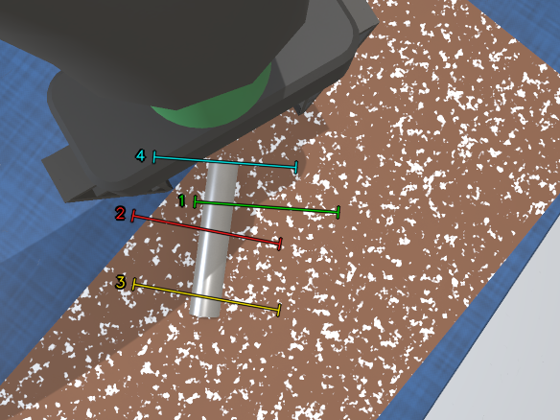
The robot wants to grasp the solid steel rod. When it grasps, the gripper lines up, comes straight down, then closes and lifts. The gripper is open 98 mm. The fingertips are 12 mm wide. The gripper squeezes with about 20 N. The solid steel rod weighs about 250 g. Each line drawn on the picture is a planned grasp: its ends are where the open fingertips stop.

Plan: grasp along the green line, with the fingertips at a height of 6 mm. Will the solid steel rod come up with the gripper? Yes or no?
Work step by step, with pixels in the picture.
Open fingertips: [194, 201] and [338, 212]
Way in: clear.
The fingers overlap it by 14 mm from their tips.
Width at the pads: 23 mm
Once gripped, the pads press on it head-on.
Weight: about 250 g
Center of mass: [214, 237], 24 mm horizontally from the middle of where it's gripped
The pads can hold that.
Answer: Yes
